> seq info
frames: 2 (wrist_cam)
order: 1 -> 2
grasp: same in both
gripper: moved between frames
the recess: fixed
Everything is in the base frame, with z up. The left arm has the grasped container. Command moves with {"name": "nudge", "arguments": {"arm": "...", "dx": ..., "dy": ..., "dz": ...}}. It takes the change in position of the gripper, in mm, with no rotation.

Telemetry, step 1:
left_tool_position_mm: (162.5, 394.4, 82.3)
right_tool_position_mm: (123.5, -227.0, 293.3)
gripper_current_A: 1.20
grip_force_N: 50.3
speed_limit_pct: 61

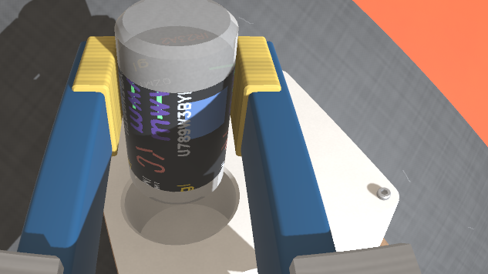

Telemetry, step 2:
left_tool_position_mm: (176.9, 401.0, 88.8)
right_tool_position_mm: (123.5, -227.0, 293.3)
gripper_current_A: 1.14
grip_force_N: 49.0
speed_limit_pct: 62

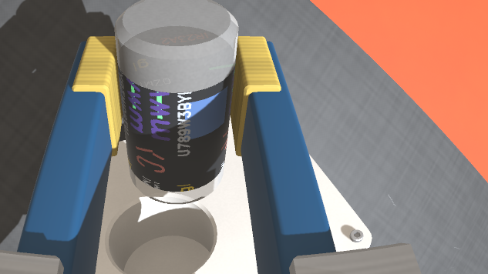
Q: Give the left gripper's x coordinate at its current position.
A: 176.9
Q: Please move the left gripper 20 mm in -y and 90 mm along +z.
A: {"name": "nudge", "arguments": {"arm": "left", "dx": 0.0, "dy": -20.0, "dz": 90.0}}
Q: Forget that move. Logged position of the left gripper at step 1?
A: (162.5, 394.4, 82.3)
